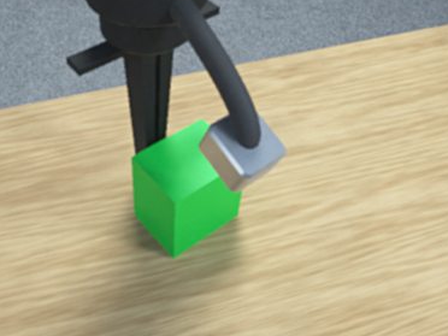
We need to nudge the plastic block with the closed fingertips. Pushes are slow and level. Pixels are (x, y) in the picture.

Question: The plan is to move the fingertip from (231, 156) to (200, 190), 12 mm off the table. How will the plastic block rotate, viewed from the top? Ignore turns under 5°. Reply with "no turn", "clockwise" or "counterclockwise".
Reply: no turn
